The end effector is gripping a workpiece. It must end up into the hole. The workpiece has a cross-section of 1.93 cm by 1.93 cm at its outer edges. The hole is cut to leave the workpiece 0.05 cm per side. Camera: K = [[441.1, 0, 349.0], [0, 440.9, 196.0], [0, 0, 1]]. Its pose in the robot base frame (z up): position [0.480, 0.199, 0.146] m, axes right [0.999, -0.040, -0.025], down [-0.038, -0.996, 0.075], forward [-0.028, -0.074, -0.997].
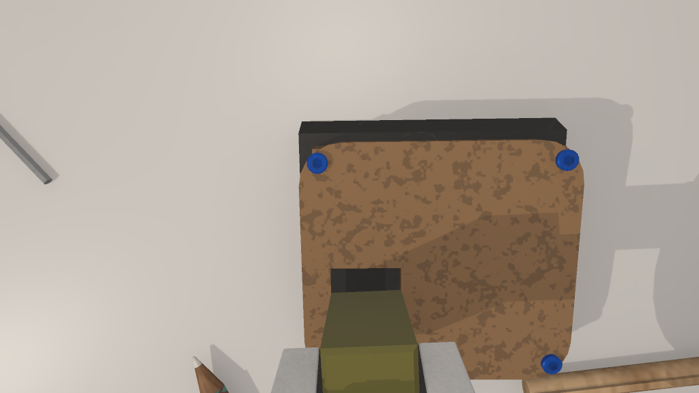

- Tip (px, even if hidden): (367, 323)
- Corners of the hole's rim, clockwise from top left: (330, 268), (401, 268), (400, 333), (332, 333)
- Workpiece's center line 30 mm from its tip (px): (370, 377)
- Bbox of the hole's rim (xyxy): [330, 268, 401, 333]
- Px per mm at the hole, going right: 3.4
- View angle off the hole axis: 24°
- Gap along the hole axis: 6.0 mm
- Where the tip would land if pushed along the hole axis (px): (367, 314)
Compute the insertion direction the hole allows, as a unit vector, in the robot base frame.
[0.00, 0.11, -0.99]
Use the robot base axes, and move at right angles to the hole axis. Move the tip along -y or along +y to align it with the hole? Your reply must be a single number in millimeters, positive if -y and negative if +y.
-4.0
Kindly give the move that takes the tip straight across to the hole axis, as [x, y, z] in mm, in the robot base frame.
[-0.3, 4.0, 0.4]
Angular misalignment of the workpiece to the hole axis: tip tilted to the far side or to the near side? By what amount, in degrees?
Far side, 5°
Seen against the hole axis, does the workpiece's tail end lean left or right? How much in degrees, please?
0°
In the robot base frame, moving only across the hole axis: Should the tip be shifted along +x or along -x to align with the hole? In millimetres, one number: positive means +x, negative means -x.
-0.3
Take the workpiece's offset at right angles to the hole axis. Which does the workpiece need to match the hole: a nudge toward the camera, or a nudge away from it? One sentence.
It needs a nudge toward the camera.
